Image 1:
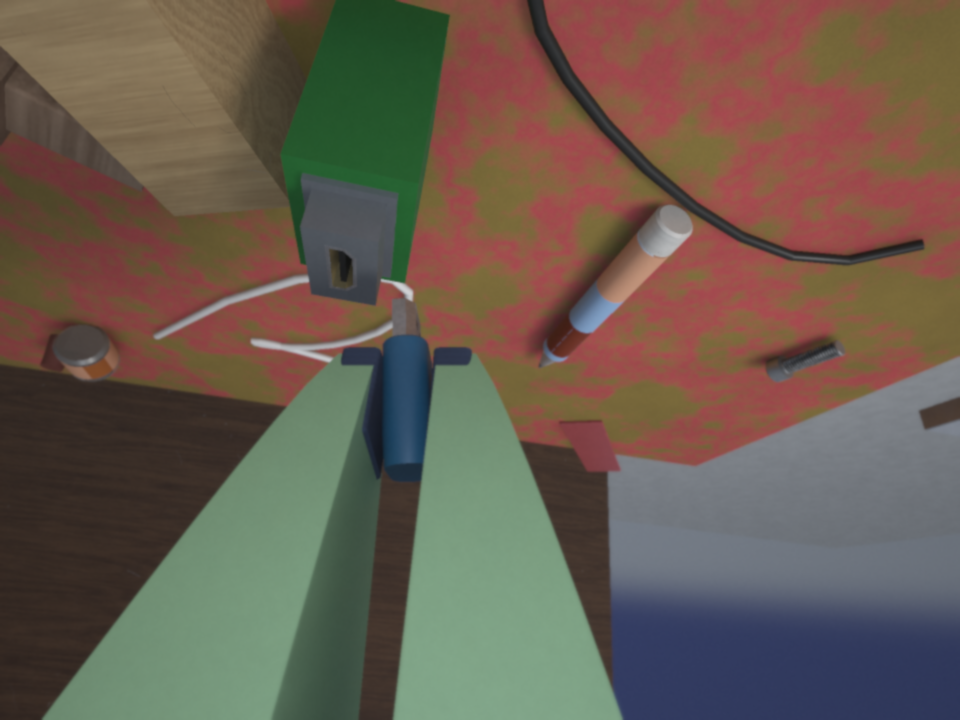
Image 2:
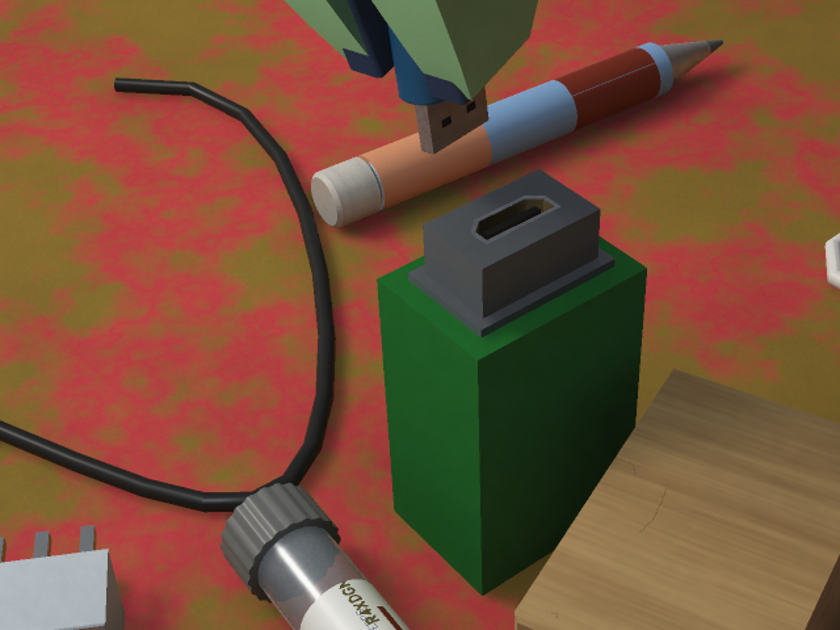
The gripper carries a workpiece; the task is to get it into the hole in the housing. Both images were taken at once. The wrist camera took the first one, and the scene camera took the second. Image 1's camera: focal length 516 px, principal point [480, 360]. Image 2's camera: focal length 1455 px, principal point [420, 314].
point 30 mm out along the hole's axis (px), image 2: [511, 52]
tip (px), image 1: [407, 314]
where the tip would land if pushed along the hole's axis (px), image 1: [412, 284]
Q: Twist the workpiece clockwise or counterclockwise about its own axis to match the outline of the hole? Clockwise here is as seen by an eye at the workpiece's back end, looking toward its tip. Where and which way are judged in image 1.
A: clockwise
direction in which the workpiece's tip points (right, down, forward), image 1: [-0.07, -0.91, 0.41]
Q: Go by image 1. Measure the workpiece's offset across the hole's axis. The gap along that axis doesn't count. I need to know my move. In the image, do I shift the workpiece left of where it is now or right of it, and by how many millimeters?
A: Left of it, 15.5 mm
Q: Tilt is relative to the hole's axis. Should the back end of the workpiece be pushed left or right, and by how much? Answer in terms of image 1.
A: Left, 9°
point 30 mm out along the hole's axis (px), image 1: [310, 398]
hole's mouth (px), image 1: [341, 270]
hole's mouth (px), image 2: [511, 216]
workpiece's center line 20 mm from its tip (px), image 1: [409, 402]
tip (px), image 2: [451, 135]
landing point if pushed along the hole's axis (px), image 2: [452, 175]
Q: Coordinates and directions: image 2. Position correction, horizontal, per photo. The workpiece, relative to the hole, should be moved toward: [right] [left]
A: Right
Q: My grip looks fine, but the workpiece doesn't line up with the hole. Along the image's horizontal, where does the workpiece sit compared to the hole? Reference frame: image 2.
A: To the left of it.
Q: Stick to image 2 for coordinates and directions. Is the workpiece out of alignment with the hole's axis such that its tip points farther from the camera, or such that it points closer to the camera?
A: closer
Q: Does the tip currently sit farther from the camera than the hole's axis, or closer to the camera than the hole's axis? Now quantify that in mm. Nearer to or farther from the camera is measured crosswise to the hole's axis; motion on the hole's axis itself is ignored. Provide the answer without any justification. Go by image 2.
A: 12.2 mm farther
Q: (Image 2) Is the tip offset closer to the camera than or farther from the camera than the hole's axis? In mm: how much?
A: 12.2 mm farther
